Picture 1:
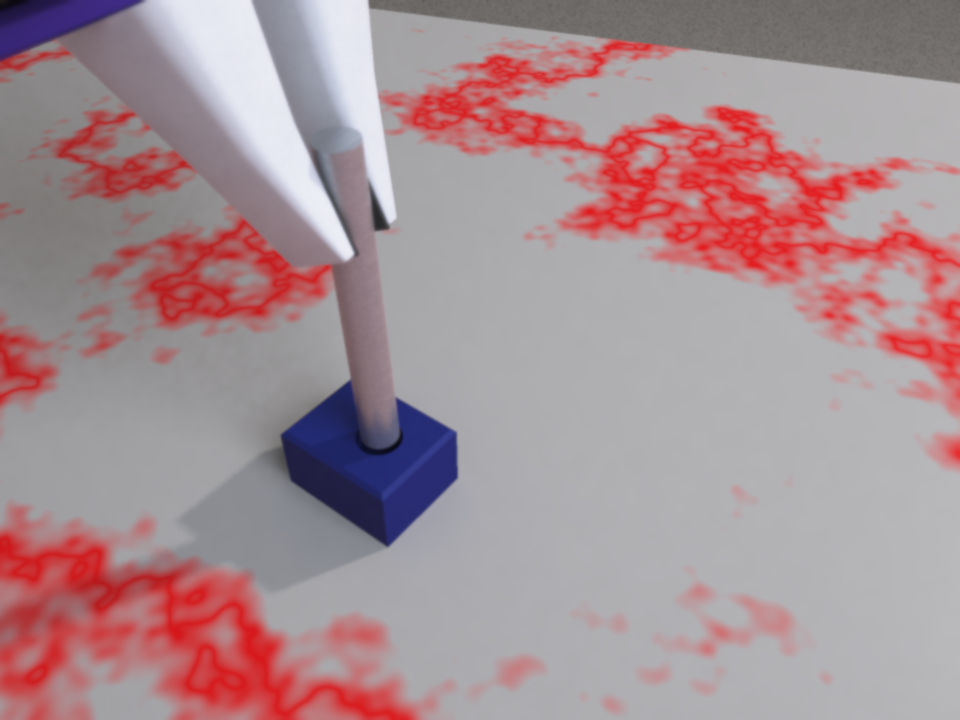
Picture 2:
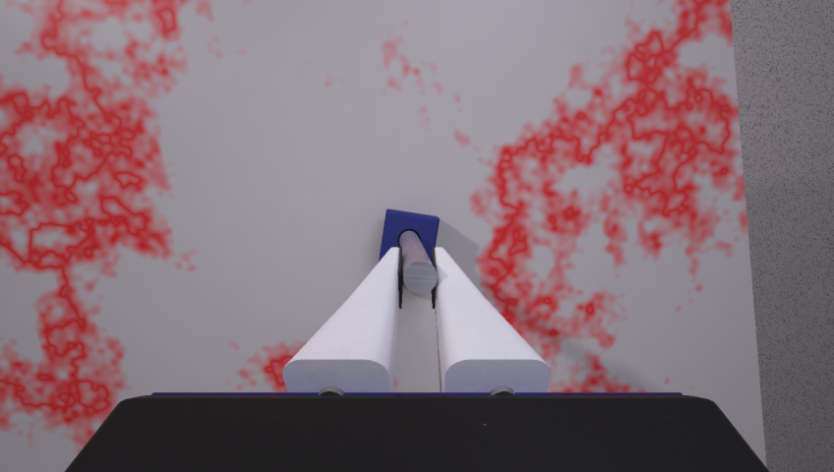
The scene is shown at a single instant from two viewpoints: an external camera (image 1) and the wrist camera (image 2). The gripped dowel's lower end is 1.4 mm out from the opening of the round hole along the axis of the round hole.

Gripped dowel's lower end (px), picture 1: (380, 433)
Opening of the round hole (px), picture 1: (379, 437)
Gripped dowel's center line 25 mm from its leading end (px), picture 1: (369, 362)
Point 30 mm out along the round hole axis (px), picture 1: (369, 349)
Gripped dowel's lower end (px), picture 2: (409, 240)
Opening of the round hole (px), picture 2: (409, 240)
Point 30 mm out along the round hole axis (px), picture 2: (409, 249)
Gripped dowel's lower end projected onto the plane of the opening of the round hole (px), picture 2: (409, 239)
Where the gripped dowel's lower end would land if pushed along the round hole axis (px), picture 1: (380, 437)
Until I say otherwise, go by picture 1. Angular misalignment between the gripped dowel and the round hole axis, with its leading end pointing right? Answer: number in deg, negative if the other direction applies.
1
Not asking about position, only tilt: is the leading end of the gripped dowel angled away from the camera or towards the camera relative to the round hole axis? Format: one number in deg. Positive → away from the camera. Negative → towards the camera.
1
